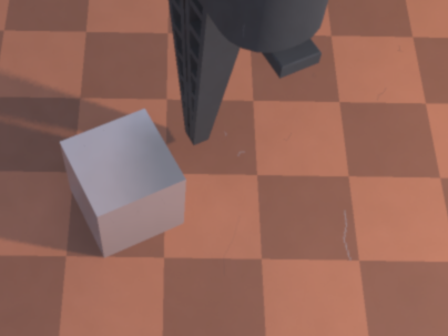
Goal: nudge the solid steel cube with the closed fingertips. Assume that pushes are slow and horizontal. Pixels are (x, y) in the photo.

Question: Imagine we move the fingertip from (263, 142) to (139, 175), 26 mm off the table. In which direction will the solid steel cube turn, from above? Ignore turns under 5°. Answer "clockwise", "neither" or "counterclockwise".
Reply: neither
